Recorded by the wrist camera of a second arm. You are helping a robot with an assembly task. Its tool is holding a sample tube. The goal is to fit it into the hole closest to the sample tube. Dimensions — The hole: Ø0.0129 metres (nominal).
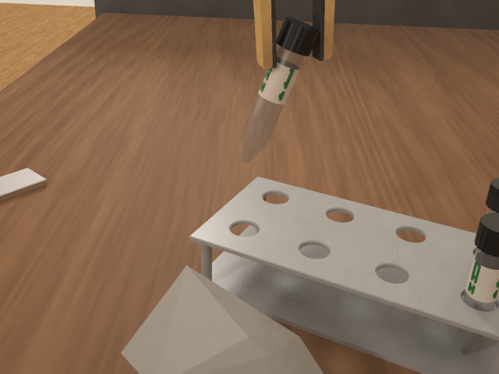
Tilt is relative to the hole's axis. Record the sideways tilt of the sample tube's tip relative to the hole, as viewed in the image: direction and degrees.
Left, 19°
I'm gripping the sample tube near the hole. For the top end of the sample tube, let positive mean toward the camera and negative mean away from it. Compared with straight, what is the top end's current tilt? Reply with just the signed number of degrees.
-2
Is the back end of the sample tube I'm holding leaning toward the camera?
No.
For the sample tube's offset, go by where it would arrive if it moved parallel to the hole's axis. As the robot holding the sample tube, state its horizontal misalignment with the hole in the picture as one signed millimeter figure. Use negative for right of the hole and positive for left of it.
+1 mm
